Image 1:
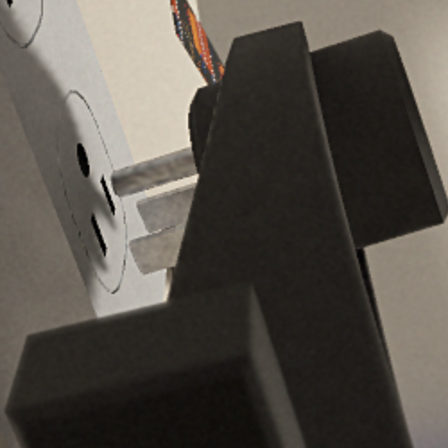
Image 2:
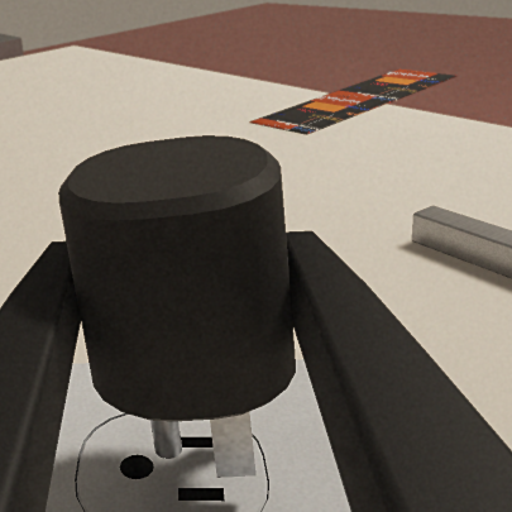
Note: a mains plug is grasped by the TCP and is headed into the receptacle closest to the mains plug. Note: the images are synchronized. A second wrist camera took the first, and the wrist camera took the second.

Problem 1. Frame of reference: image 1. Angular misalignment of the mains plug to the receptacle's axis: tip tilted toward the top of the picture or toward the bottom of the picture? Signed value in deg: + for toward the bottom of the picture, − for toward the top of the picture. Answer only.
3.2

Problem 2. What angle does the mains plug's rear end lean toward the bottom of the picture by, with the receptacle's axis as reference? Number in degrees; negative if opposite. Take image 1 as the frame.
-3.2

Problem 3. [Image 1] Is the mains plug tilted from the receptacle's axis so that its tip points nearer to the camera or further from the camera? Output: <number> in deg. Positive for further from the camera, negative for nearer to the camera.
2.0

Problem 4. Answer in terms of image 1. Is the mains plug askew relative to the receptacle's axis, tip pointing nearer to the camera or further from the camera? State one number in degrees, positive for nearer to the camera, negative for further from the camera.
-2.0

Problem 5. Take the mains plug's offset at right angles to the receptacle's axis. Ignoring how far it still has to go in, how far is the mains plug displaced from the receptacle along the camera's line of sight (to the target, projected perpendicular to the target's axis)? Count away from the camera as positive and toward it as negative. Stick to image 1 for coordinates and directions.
+2.5 mm

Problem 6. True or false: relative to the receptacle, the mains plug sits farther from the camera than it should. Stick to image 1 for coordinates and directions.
True
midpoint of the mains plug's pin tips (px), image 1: x=127, y=213
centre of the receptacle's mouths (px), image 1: x=94, y=189
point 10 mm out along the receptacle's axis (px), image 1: x=150, y=175
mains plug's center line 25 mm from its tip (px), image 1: x=264, y=170
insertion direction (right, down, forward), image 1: [-0.96, 0.25, 0.08]
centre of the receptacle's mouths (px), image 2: x=169, y=466
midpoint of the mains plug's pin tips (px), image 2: x=202, y=449
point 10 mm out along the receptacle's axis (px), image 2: x=166, y=420
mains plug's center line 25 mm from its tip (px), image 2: x=186, y=325
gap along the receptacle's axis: 4.1 mm
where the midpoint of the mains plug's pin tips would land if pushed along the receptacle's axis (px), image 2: x=203, y=468
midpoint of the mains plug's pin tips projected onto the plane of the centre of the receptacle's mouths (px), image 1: x=104, y=219
